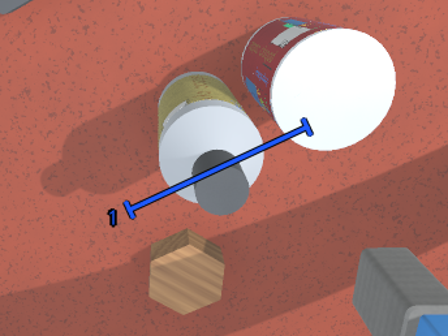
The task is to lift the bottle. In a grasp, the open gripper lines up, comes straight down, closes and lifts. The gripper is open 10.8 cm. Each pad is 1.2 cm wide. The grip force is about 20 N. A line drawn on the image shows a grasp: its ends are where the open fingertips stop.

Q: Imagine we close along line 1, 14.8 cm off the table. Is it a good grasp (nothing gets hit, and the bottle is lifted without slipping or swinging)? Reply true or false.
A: true
